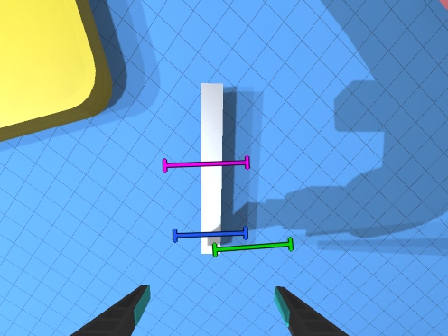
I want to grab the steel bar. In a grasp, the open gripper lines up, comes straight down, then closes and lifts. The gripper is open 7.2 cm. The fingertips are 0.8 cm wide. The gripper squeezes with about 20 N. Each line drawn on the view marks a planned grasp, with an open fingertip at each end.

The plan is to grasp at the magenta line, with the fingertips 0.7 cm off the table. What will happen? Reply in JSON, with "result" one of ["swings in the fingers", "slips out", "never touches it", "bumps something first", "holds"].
{"result": "holds"}
